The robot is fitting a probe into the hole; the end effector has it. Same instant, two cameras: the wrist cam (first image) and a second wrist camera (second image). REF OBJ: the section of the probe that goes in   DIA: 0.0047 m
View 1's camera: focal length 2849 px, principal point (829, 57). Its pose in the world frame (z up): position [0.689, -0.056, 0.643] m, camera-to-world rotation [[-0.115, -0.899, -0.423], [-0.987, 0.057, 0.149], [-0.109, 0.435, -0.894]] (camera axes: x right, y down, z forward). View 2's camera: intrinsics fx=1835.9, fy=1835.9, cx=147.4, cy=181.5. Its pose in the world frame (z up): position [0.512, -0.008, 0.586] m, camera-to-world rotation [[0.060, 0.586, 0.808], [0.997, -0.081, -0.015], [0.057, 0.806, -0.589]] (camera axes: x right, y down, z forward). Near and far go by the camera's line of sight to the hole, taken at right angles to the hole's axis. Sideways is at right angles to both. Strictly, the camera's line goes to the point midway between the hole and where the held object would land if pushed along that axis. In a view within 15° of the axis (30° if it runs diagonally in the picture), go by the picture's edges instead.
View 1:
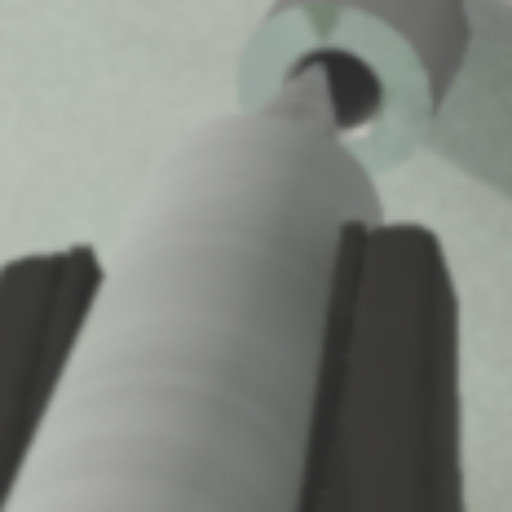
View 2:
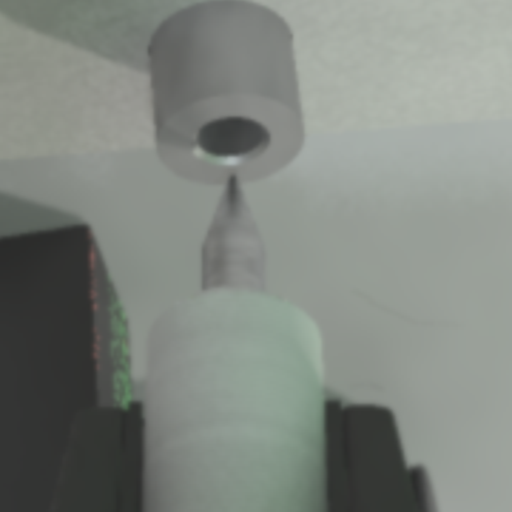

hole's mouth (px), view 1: (334, 94)
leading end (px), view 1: (318, 67)
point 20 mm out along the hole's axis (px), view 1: (228, 271)
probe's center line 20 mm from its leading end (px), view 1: (246, 268)
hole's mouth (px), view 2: (230, 141)
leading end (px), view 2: (232, 177)
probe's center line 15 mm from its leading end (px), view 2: (233, 339)
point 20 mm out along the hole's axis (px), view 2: (254, 371)
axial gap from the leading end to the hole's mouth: 2 mm
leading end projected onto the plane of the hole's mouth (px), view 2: (231, 160)
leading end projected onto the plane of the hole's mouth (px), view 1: (326, 55)
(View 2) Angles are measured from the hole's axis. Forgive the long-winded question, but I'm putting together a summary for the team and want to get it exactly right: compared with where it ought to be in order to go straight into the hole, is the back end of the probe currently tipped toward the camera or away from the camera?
Toward
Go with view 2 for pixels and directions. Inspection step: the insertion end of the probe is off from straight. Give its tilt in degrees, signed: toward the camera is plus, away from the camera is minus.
-4°
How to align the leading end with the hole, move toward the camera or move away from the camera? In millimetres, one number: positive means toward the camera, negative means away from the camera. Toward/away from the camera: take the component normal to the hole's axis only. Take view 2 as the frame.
2
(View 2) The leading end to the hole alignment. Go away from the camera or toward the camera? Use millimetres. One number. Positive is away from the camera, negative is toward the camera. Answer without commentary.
-2
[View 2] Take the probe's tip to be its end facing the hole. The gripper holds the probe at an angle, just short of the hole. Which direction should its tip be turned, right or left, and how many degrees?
Left, 4 degrees
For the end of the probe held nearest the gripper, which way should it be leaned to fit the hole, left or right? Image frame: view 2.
right
